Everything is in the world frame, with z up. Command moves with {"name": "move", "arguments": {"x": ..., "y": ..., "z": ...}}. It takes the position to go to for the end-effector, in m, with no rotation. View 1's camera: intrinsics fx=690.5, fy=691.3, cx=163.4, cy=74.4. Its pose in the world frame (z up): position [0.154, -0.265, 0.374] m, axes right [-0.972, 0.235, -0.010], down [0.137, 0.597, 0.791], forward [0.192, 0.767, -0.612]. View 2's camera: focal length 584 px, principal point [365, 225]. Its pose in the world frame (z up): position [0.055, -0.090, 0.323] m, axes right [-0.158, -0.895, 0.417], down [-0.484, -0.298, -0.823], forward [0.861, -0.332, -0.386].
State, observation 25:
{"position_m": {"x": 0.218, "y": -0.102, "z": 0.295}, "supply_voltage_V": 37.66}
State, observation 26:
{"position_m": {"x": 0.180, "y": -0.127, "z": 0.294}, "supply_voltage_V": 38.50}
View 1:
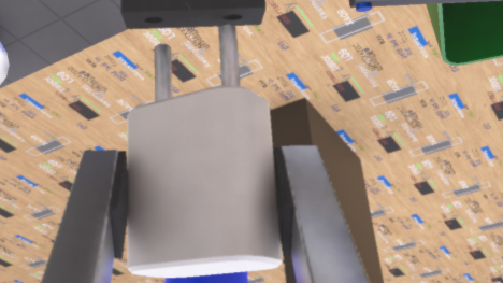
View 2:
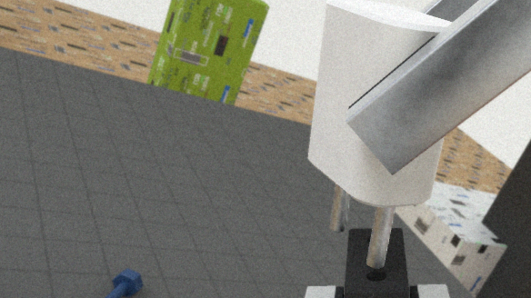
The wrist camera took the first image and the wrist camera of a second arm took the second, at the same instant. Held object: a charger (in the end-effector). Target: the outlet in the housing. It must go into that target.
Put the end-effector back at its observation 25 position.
{"name": "move", "arguments": {"x": 0.218, "y": -0.102, "z": 0.295}}
